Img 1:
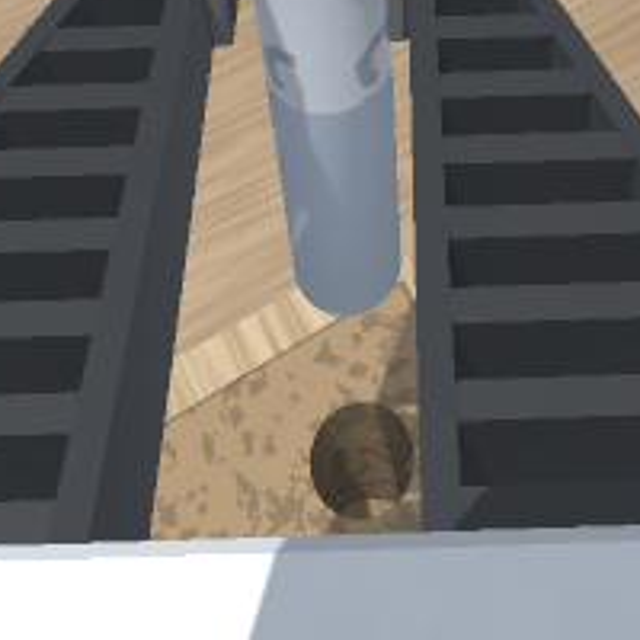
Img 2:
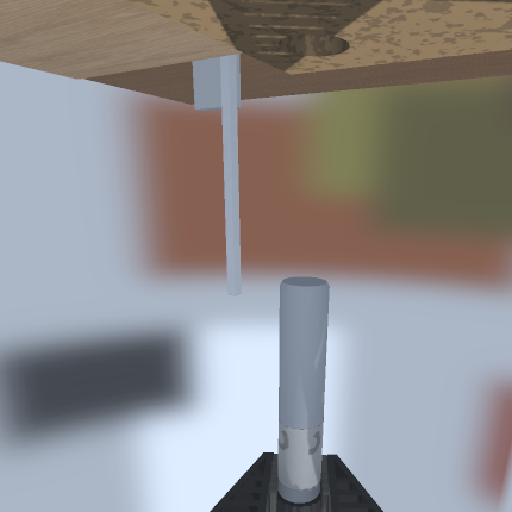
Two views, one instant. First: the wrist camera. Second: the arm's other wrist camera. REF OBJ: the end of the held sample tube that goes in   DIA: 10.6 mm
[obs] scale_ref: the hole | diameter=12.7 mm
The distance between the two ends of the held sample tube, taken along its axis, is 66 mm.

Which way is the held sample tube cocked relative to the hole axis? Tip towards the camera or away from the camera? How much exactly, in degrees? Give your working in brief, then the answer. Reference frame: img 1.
Tip at (348, 266)
30 mm back along its center line: (329, 77)
If it were straight, that would be at (329, 77)
The difference has a component of 0.0 px away from the camera
At about 10.05 px/mm, that's 0.0 / 10.05 = 0.0 mm
Its back end leans asin(0.0 / 30) = 0° that way
Final answer: 0°
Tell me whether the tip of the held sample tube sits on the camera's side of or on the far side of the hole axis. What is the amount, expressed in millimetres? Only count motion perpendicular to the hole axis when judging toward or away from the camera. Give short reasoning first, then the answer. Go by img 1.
Img 1: tip at (348, 266), hole at (362, 458)
Img 2: tip at (304, 281), hole at (314, 45)
Let g be the gap along the axis, d the offset away from img 1's camera, and s the offset to the right in img 1
s ≈ 0.6 mm
In img 1 it looks 15.8 mm out along the axis: 0.36 g + 0.93 d = 15.8
In img 2 it looks 41.4 mm out along the axis: 0.96 g + 0.26 d + 0.03 s = 41.4
Solving: g = 43.0 mm, d = 0.3 mm
Final answer: 0.3 mm to the far side
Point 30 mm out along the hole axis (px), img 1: (349, 335)
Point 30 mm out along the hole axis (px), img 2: (309, 219)
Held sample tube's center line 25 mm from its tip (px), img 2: (301, 388)
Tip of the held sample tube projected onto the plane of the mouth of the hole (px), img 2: (311, 46)
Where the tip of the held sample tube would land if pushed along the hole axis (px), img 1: (366, 454)
